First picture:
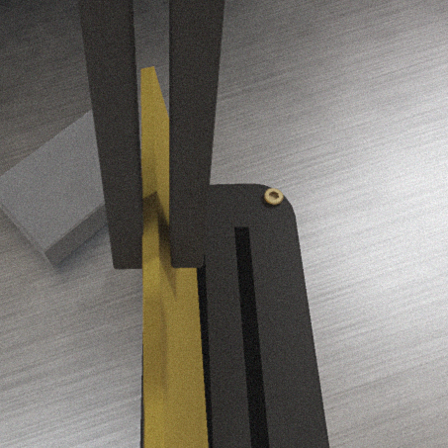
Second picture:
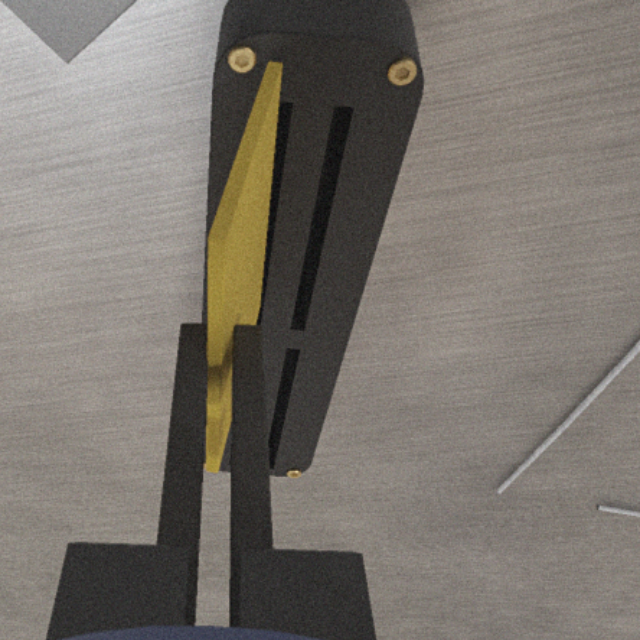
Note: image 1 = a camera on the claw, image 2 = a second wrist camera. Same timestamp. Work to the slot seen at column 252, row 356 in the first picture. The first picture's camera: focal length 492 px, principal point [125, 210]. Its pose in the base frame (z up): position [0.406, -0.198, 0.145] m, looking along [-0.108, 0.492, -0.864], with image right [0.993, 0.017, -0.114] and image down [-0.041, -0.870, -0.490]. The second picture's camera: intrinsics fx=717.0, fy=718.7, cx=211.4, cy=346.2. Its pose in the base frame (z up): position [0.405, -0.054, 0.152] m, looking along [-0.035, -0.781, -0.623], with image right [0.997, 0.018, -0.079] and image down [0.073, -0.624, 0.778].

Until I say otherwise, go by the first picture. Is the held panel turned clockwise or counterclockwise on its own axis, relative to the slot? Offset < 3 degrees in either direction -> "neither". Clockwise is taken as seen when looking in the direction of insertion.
neither
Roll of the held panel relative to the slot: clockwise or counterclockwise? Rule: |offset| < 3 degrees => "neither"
neither
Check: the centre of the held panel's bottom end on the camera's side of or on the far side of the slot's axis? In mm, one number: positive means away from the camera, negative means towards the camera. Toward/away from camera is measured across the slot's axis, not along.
+6.1
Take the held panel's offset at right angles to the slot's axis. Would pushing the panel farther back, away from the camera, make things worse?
Yes
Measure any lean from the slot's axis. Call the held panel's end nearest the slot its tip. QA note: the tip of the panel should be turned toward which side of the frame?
Left
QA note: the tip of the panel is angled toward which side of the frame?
Right
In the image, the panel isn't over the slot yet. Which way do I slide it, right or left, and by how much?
Right, 15.7 mm
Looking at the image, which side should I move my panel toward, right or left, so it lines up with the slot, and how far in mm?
Right, 15.7 mm
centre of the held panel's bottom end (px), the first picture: [194, 313]
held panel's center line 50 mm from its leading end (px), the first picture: [150, 220]
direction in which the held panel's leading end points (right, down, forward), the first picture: [0.26, 0.48, 0.84]
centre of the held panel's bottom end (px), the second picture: [263, 203]
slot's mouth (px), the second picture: [317, 236]
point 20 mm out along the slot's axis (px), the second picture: [318, 298]
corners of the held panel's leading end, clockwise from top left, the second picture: [268, 62], [282, 63], [260, 306], [250, 304]
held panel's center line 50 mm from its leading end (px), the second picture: [214, 376]
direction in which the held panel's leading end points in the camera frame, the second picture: [0.22, -0.76, 0.62]
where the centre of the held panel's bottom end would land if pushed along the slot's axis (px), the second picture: [263, 199]
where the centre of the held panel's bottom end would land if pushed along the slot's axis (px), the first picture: [193, 315]
